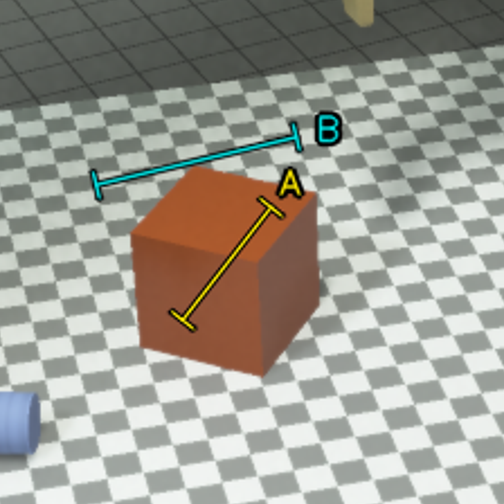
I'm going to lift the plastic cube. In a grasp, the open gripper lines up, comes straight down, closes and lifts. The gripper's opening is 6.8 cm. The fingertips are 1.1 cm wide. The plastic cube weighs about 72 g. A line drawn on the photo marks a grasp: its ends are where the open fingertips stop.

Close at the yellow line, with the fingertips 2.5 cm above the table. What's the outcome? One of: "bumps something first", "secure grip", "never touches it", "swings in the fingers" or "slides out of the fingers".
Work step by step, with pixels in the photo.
Open fingertips: (182, 320) and (271, 207)
Way in: clear.
The fingers overlap it by 1.8 cm from their tips.
Width at the pads: 4.2 cm
Once gripped, the pads press on it head-on.
Weight: about 72 g
Center of mass: (227, 270), 0.1 cm horizontally from the middle of where it's gripped
The pads can hold that.
Answer: secure grip
